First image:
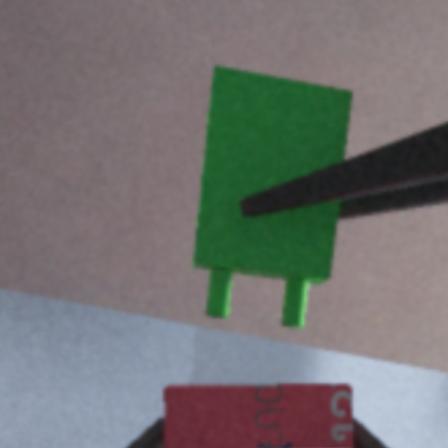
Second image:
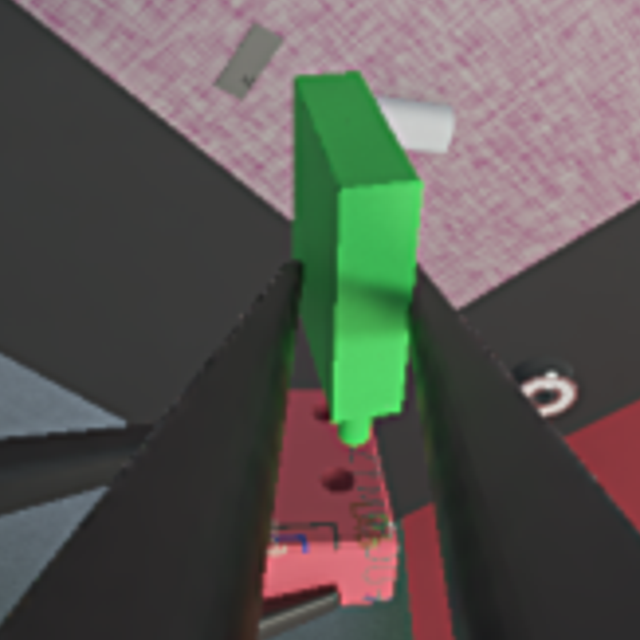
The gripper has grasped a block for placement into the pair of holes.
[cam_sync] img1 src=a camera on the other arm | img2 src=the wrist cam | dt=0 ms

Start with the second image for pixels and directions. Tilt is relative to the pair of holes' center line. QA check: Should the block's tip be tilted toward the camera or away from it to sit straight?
The tip should be tilted 7° toward the camera.
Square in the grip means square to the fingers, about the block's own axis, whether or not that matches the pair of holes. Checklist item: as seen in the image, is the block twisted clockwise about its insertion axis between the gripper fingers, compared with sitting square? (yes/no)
No
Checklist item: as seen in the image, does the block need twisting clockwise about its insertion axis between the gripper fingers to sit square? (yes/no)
Yes
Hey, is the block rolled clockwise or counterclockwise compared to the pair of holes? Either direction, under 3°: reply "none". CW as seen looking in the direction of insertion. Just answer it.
counterclockwise
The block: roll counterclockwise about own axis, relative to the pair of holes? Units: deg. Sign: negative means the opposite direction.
+7
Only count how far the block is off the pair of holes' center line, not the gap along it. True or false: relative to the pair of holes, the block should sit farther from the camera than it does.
True
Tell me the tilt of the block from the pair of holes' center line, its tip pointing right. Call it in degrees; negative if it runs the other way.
+1
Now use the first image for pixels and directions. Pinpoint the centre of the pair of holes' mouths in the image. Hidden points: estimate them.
(240, 384)
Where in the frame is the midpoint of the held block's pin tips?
(254, 322)
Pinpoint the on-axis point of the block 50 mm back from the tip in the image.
(276, 129)
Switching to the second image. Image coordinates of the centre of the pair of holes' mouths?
(332, 444)
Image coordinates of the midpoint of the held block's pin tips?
(340, 394)
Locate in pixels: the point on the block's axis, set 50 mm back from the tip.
(349, 180)
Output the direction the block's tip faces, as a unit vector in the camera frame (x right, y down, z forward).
[-0.04, 0.80, 0.60]
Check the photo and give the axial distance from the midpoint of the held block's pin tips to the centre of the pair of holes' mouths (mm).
16 mm
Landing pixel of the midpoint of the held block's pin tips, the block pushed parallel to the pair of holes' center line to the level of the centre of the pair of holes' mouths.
(335, 457)
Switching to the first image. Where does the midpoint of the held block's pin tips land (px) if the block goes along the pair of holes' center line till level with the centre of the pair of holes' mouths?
(255, 384)
